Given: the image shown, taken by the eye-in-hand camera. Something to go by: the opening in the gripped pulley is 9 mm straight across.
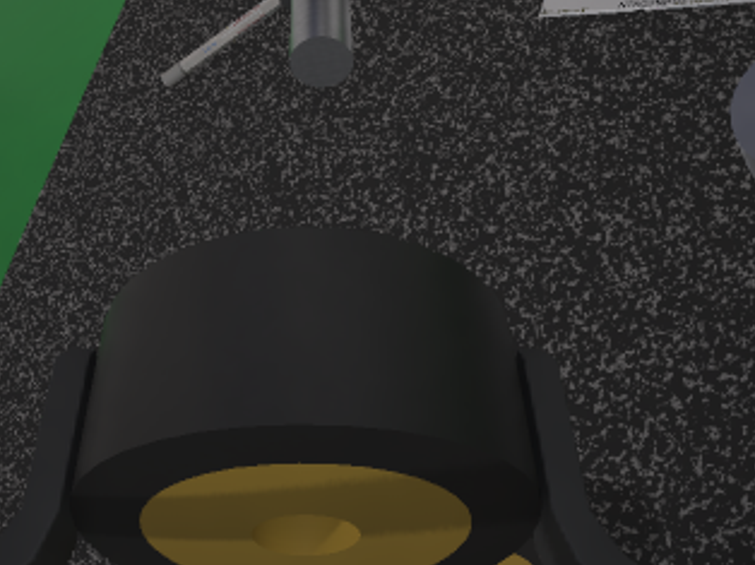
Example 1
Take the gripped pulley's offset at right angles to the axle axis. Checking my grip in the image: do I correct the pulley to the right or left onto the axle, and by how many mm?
Right, 1.8 mm

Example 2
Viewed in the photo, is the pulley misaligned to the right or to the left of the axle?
Left

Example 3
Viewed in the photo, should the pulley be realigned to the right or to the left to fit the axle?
Right

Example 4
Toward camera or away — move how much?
2.3 mm toward the camera.

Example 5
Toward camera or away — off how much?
2.3 mm away from the camera.
